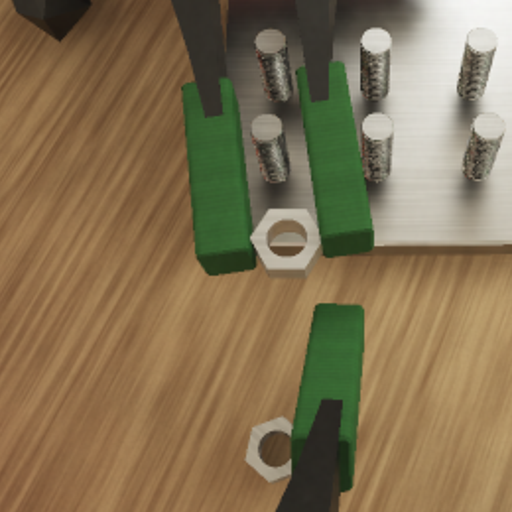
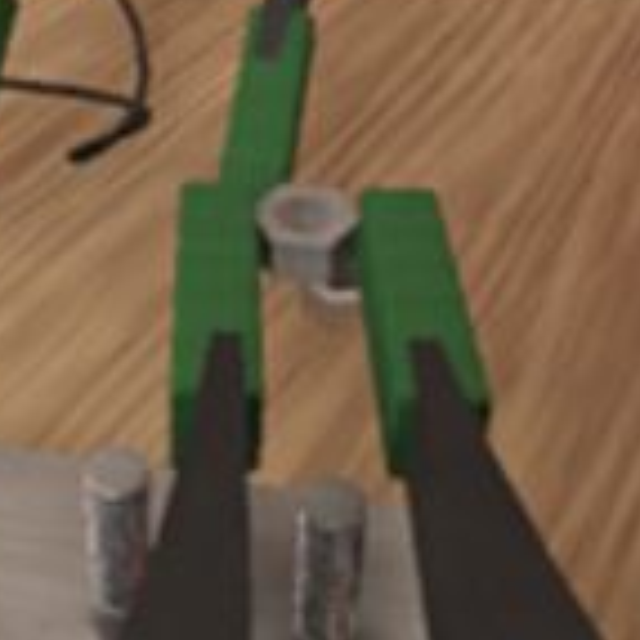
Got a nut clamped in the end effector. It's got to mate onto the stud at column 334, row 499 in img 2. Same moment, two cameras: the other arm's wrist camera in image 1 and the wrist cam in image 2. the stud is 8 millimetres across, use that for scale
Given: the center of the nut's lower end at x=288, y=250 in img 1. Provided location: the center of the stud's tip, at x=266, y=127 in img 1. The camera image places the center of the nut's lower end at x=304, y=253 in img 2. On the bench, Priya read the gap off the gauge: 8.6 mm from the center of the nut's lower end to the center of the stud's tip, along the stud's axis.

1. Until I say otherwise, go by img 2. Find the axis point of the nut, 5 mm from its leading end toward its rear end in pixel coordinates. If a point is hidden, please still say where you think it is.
x=304, y=224
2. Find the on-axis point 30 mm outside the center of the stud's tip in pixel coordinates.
x=350, y=303
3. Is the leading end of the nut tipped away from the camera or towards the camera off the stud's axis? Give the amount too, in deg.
away, 1 degree
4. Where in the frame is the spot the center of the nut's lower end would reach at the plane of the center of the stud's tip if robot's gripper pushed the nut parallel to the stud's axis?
x=301, y=301
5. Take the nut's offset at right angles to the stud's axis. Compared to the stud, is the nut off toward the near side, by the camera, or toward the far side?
Toward the far side, 34.1 mm.
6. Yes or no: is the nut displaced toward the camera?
No
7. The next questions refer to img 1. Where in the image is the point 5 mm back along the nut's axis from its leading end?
x=287, y=241
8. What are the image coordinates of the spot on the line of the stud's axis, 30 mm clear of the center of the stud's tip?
x=249, y=53
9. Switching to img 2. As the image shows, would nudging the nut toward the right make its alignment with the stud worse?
No
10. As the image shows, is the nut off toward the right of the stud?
No
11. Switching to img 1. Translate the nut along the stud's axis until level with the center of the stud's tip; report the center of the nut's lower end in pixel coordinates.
x=292, y=263
